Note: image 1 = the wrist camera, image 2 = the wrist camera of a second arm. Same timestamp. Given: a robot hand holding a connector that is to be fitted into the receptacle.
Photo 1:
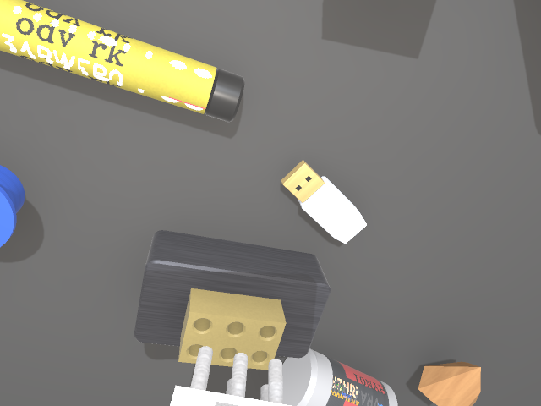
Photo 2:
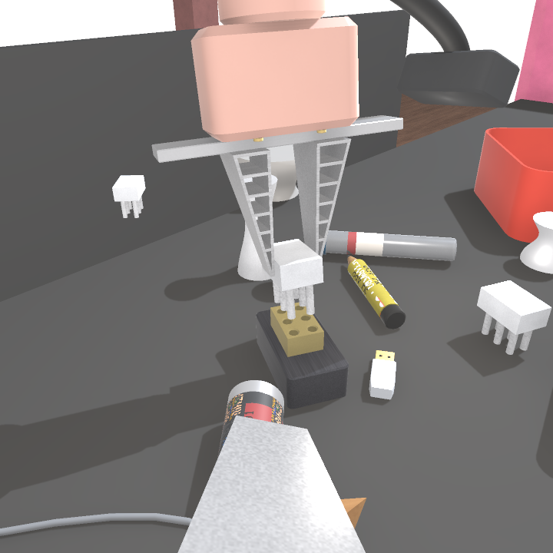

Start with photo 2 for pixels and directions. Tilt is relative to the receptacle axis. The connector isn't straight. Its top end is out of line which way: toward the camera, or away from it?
away

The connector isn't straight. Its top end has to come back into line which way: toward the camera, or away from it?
toward

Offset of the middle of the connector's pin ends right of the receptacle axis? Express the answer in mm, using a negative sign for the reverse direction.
-1

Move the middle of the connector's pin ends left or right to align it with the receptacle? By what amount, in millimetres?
Right, 1 mm

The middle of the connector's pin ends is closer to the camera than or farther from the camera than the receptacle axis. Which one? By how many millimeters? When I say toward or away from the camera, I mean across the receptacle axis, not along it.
Closer, 3 mm

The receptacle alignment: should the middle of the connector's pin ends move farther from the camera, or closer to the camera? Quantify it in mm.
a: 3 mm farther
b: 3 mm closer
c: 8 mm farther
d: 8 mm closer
a

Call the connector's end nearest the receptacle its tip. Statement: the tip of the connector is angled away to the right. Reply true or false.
true

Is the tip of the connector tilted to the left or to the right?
The tip is tilted to the right.

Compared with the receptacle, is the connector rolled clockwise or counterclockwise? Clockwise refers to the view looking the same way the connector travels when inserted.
Counterclockwise

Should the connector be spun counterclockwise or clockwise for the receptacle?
Clockwise
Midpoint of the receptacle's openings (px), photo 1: x=232, y=342
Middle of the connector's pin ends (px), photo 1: x=237, y=370
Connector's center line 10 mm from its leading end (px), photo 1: x=234, y=394
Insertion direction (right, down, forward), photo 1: [-0.13, -0.41, 0.90]
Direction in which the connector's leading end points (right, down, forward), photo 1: [0.01, -0.41, 0.91]
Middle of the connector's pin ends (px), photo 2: x=293, y=307
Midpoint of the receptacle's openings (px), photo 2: x=296, y=319
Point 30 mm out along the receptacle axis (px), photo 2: x=296, y=277
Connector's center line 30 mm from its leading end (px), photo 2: x=290, y=261
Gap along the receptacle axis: 11 mm
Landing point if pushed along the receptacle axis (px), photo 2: x=293, y=321
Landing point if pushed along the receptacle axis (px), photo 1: x=235, y=347

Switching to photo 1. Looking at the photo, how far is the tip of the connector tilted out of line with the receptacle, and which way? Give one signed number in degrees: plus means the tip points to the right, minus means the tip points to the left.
8°

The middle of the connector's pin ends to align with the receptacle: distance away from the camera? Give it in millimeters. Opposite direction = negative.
-3

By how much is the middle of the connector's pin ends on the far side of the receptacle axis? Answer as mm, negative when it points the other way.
+3
